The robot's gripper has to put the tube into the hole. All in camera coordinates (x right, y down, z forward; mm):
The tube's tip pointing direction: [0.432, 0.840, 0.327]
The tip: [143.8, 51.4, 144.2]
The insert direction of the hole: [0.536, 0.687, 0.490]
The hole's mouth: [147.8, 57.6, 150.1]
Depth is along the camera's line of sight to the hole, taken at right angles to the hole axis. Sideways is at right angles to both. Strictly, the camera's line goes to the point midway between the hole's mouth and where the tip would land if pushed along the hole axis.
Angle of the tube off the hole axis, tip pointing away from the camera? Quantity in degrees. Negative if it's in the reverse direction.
-14
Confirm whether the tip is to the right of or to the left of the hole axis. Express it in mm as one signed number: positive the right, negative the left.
1.6
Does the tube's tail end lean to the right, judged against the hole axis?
No
